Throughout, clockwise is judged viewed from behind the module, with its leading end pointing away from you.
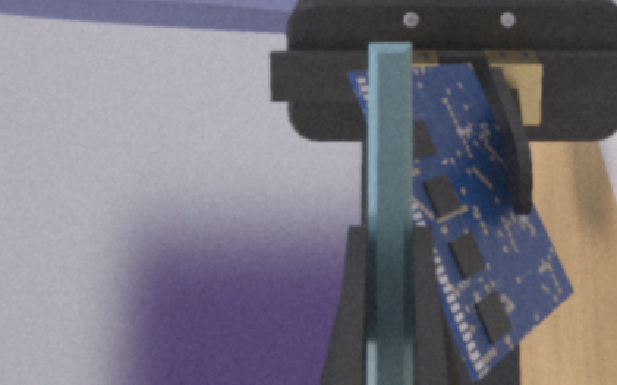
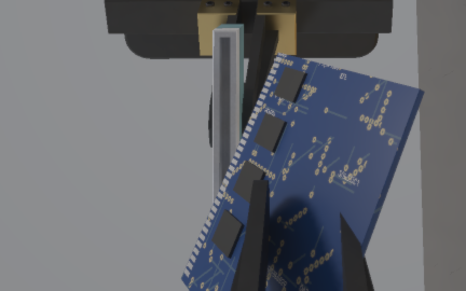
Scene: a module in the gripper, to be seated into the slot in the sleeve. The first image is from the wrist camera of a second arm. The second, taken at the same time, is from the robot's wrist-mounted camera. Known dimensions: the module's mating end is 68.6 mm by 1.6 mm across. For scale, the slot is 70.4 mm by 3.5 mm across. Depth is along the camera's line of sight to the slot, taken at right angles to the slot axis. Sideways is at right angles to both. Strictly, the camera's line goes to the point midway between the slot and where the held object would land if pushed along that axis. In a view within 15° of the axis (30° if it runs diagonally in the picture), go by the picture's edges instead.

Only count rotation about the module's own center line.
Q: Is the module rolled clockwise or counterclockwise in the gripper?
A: clockwise
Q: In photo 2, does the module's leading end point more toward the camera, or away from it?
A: away
